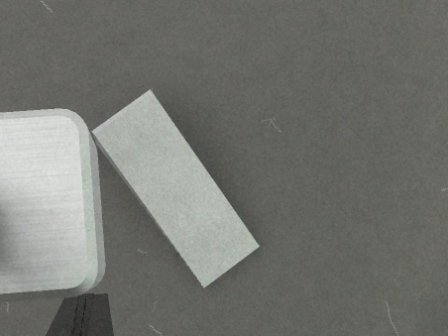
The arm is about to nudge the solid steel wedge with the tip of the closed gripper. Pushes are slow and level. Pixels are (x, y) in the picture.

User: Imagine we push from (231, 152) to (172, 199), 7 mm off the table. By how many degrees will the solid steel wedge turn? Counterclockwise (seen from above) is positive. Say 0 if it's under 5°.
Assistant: -39
